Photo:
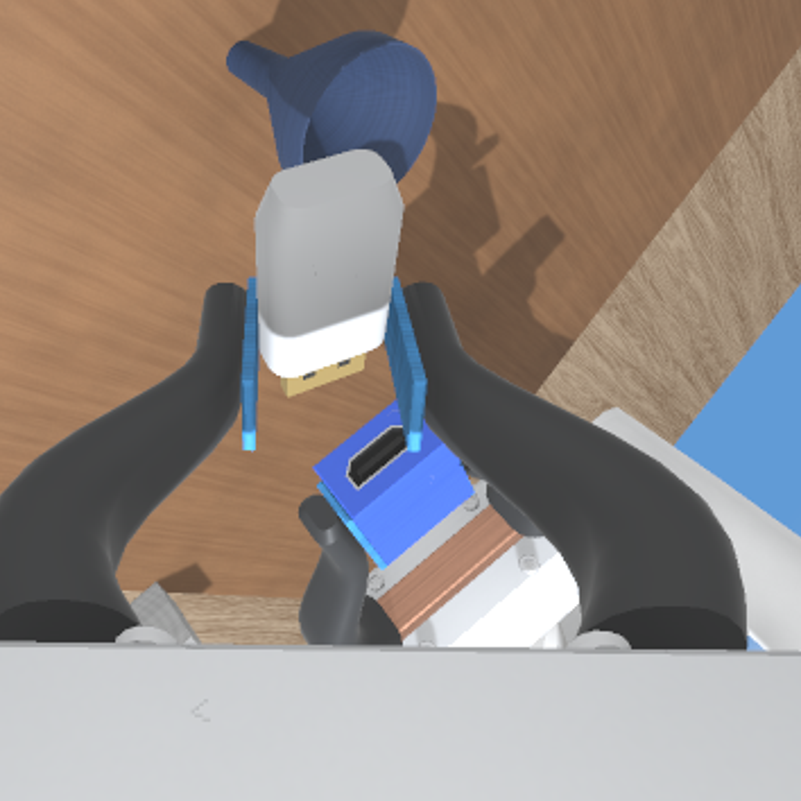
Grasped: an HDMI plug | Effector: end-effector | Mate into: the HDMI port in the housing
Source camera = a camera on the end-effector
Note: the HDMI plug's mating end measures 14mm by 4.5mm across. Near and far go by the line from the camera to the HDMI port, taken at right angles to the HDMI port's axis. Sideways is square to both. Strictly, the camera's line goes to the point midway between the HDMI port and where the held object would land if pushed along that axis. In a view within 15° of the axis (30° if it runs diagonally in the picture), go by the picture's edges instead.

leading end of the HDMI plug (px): (320, 374)
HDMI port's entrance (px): (379, 453)
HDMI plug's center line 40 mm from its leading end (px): (330, 197)
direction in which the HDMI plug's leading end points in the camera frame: [0.02, 0.70, 0.72]
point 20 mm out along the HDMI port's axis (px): (349, 404)

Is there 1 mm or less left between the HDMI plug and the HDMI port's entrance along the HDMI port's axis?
no
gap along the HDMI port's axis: 31.1 mm
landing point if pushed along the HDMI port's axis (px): (370, 454)

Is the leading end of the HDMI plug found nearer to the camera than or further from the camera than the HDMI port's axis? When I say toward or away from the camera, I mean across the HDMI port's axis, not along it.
further

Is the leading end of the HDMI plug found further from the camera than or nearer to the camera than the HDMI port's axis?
further

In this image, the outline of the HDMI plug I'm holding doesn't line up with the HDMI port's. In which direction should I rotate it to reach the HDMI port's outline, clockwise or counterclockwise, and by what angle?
Counterclockwise, 9°.

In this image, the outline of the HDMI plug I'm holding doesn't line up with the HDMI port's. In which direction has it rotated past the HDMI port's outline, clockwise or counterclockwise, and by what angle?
Clockwise, 9°.
